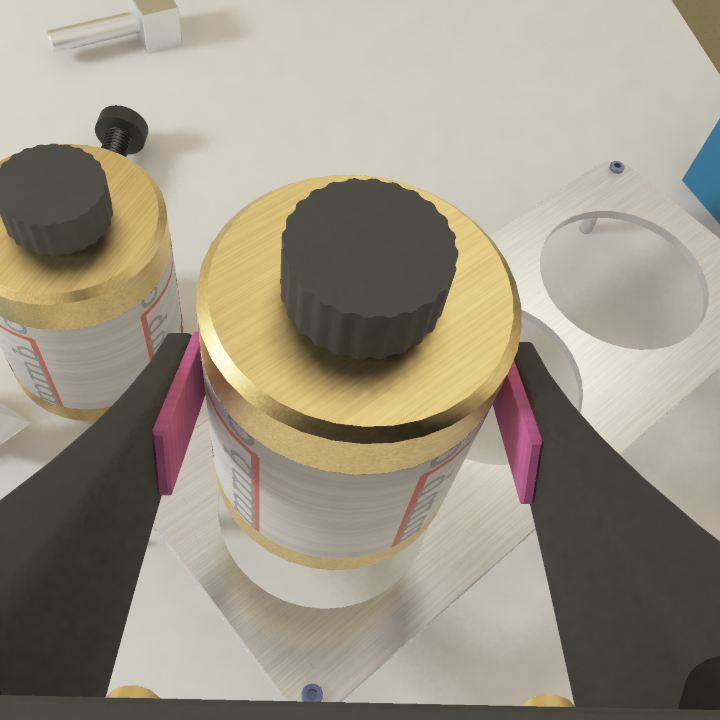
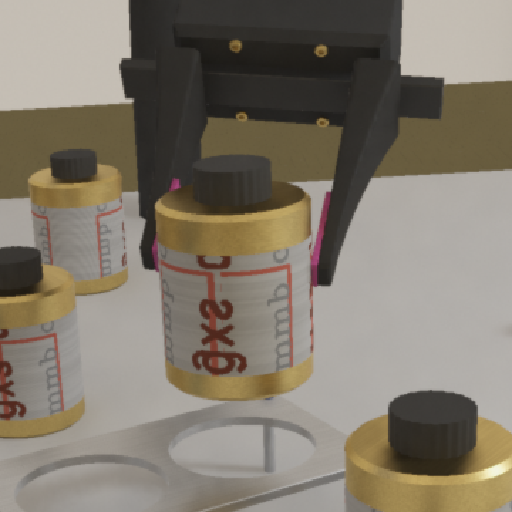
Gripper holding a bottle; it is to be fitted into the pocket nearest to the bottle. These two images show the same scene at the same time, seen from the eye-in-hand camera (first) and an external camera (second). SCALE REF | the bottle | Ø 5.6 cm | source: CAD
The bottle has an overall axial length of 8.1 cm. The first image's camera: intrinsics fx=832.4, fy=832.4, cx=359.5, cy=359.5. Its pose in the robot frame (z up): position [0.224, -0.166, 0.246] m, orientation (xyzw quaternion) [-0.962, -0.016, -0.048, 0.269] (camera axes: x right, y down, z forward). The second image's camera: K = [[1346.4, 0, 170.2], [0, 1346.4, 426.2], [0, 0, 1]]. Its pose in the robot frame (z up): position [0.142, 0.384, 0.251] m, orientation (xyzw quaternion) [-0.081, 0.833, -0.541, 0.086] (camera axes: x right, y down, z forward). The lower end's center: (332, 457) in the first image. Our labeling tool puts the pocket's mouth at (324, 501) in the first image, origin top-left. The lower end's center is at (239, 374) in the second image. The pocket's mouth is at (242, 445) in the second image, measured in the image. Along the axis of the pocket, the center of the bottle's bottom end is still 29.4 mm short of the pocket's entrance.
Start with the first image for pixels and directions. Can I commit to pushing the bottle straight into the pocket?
Yes. It's lined up and straight, so guide it straight in.
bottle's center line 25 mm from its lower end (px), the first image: (341, 409)
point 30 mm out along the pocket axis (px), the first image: (333, 455)
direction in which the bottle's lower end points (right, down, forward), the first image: [-0.10, 0.52, 0.85]
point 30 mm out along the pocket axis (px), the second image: (239, 373)
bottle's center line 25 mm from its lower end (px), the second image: (237, 312)
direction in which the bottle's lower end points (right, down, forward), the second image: [0.06, 0.91, 0.40]
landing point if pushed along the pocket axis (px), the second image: (242, 445)
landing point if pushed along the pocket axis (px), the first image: (324, 503)
